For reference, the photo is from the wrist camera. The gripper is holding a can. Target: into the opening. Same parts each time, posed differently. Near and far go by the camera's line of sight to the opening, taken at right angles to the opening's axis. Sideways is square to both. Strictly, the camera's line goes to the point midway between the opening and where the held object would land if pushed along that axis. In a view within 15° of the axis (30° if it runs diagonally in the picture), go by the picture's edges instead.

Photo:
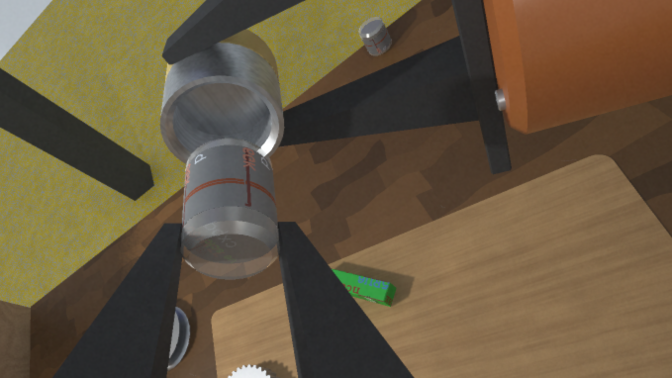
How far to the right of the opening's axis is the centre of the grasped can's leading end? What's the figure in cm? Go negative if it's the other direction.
0.18
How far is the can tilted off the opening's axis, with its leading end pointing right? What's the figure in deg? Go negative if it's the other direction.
0
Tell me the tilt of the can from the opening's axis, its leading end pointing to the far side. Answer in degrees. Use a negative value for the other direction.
0
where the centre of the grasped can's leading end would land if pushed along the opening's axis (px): (228, 124)
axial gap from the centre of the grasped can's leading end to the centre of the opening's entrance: 1.70 cm

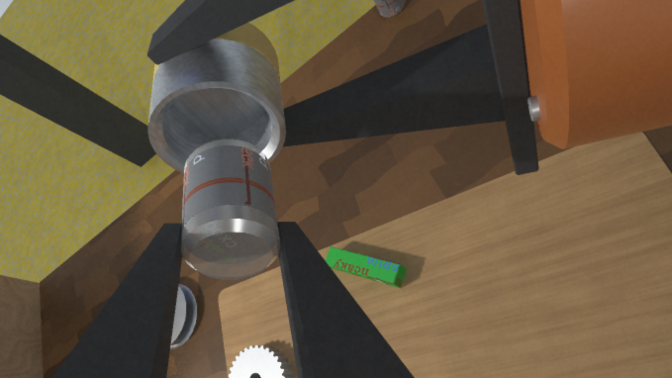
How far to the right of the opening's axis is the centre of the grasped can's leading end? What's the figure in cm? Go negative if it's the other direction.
0.26
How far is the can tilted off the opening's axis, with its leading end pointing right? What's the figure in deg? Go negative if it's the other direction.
-1
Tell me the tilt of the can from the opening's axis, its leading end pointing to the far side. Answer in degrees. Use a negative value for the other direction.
7
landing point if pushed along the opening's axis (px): (227, 150)
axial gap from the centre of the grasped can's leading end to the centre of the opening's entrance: 0.62 cm

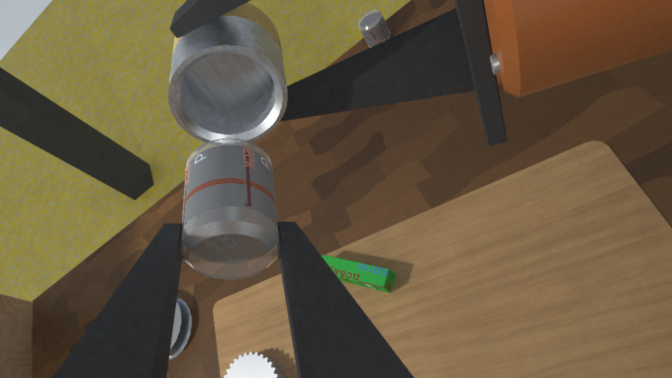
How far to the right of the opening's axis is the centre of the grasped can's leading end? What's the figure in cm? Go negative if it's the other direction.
0.00
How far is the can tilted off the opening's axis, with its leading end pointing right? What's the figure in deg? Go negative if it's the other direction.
0
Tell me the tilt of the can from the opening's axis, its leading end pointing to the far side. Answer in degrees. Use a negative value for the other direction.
0
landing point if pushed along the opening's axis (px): (228, 101)
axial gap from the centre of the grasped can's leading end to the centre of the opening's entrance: 2.81 cm

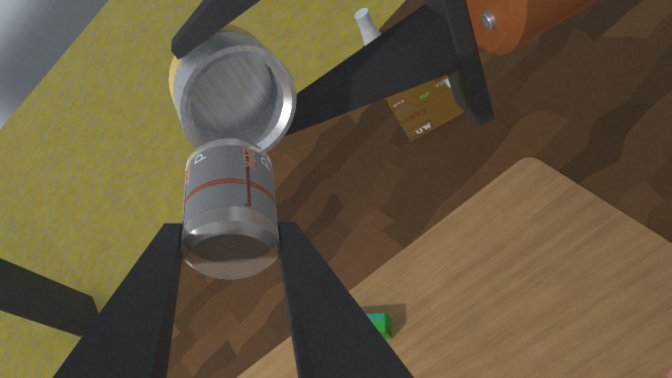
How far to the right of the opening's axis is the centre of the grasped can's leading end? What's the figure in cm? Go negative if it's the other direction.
-1.07
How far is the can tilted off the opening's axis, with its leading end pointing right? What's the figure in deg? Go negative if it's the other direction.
18
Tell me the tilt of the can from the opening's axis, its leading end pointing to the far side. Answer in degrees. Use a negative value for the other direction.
-9
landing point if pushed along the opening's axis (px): (212, 130)
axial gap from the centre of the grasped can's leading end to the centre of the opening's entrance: 2.31 cm

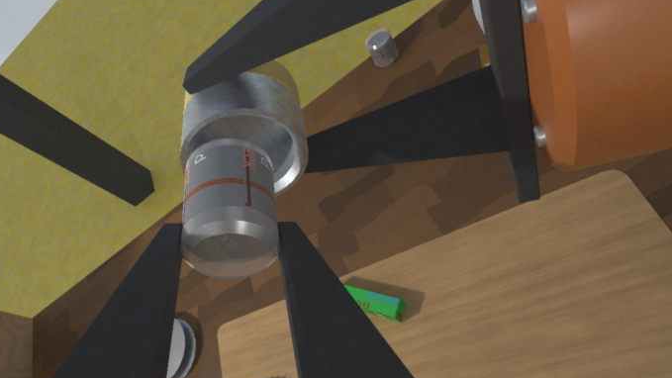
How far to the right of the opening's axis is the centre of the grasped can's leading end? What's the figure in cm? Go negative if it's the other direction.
-0.43
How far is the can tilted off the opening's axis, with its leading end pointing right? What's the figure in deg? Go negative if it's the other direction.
0
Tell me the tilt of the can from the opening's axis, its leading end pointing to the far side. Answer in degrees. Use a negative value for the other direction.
0
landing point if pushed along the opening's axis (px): (229, 150)
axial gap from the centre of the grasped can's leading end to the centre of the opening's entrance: 0.63 cm

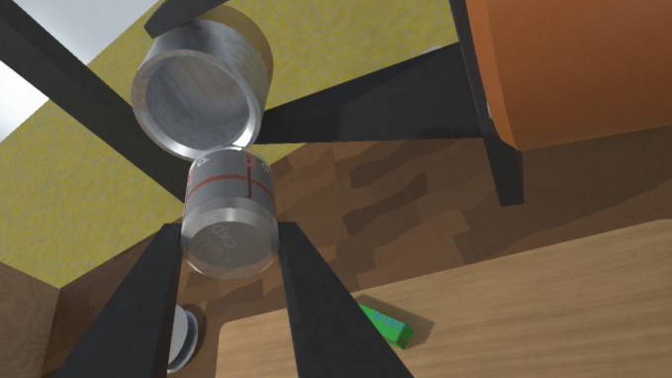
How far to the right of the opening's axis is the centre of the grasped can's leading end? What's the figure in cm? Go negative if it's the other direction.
1.48
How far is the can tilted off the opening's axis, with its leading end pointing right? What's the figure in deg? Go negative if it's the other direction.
-8
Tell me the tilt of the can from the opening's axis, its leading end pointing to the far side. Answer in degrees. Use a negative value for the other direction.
11
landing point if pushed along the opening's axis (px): (238, 149)
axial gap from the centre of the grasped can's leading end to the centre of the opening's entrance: 1.16 cm

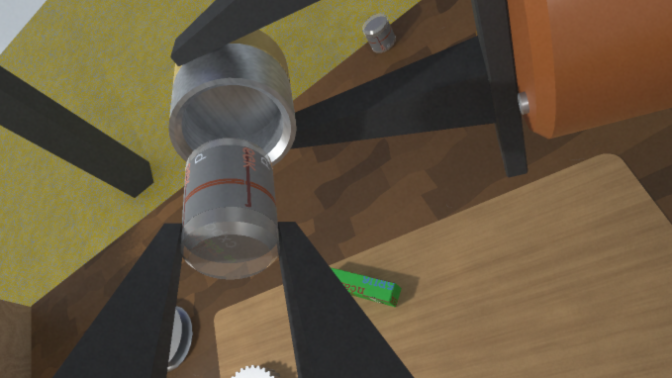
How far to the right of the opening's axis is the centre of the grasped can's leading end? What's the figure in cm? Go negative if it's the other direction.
-0.12
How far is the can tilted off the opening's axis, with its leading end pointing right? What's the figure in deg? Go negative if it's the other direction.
0
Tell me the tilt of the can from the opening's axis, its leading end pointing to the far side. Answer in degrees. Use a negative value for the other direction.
0
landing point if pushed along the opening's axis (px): (228, 132)
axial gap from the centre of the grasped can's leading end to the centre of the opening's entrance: 1.34 cm

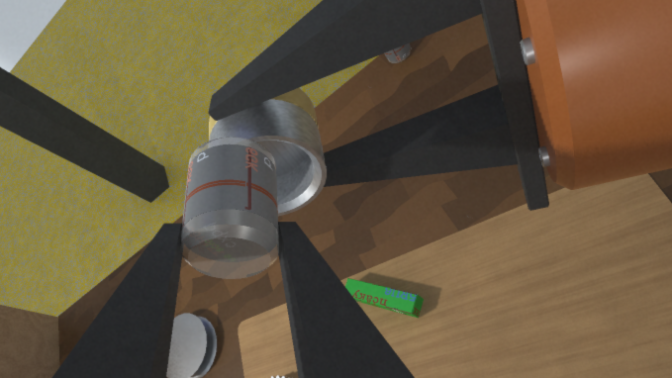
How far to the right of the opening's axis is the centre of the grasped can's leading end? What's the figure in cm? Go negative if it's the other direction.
-0.96
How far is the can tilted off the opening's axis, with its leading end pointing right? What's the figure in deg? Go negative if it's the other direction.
2
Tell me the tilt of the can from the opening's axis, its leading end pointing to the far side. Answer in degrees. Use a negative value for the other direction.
-2
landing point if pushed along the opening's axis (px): (232, 142)
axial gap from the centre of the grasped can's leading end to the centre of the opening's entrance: 0.81 cm
